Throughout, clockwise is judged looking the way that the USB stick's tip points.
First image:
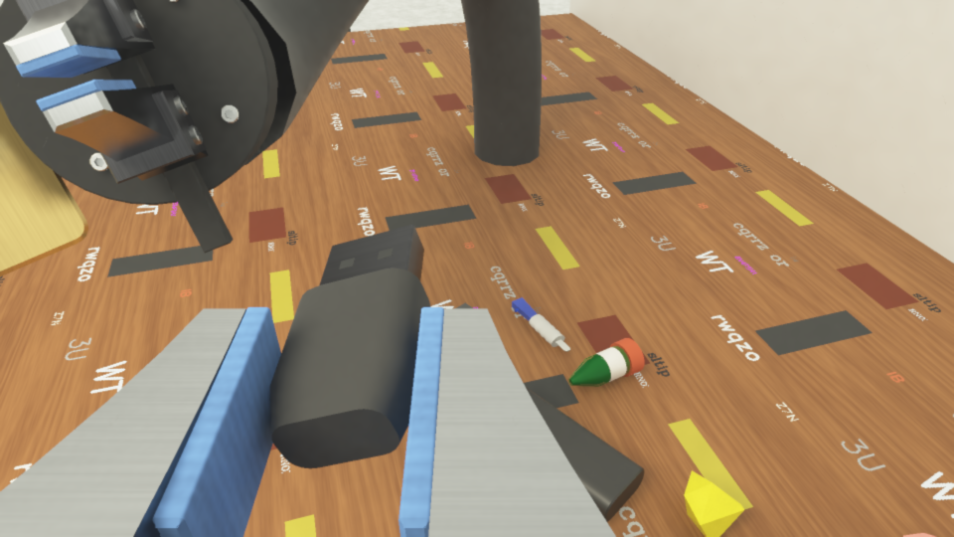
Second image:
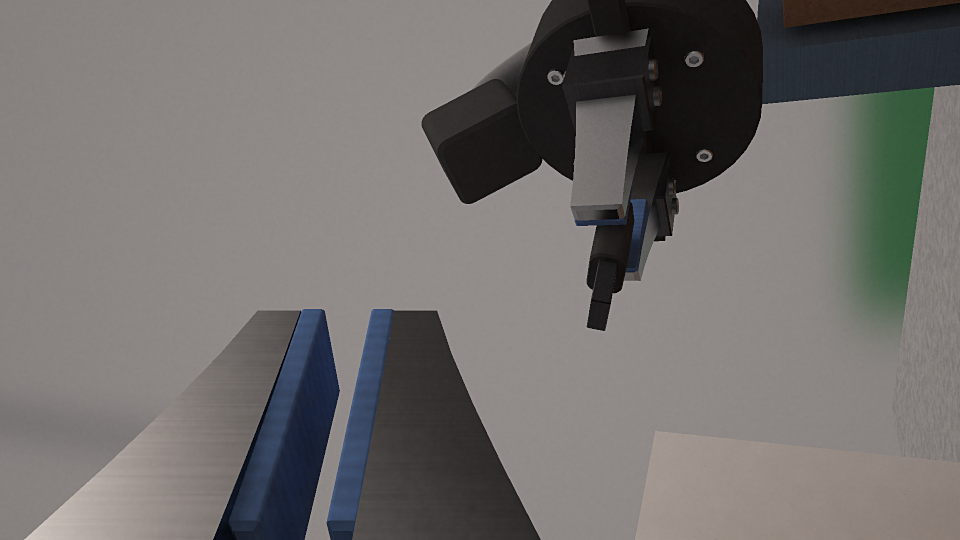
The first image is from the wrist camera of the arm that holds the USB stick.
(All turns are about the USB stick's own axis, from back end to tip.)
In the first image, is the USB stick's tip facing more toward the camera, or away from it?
away

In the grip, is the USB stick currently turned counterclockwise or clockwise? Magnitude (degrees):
counterclockwise, 17 degrees
